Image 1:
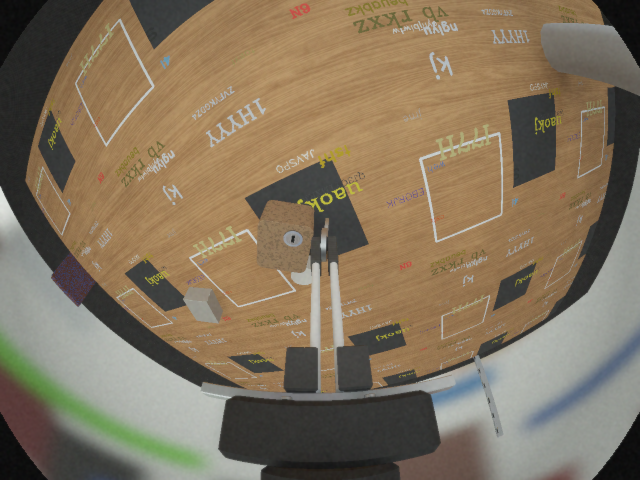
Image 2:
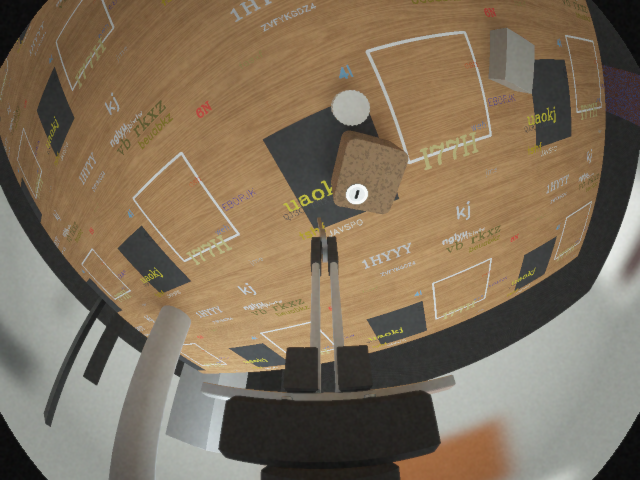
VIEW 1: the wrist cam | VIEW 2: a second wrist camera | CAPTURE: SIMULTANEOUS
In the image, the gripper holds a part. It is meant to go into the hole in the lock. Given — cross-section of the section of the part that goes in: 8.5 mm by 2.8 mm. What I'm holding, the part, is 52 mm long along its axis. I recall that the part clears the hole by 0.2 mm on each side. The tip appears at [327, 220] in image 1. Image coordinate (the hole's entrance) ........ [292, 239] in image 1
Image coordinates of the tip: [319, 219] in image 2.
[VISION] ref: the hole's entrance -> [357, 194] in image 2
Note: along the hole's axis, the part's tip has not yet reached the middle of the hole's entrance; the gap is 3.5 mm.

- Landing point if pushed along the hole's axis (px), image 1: [327, 218]
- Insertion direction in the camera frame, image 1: [-0.01, -0.60, 0.80]

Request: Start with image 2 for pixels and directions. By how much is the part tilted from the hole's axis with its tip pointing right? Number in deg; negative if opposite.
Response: -5

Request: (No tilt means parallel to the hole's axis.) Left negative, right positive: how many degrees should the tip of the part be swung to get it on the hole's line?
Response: 5°
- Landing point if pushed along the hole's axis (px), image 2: [319, 217]

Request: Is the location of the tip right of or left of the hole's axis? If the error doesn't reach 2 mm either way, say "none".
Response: Left

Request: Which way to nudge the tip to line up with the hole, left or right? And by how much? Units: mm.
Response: Right, 37.7 mm

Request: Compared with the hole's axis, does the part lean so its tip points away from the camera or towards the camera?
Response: Towards

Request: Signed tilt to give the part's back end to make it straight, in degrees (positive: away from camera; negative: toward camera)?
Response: -2°
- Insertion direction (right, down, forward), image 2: [-0.01, -0.59, 0.81]

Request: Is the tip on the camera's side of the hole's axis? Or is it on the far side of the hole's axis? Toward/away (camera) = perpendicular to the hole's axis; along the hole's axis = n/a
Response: Far side

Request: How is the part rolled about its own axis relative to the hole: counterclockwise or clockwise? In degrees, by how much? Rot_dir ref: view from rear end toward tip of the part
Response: Unclear from this view: probably between 10° counterclockwise and 37° counterclockwise. A closer look or another angle would help.
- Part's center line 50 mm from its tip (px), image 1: [323, 254]
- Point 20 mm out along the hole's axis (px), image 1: [291, 251]
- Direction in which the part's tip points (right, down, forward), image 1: [0.08, -0.58, 0.81]
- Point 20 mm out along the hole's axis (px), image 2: [360, 204]
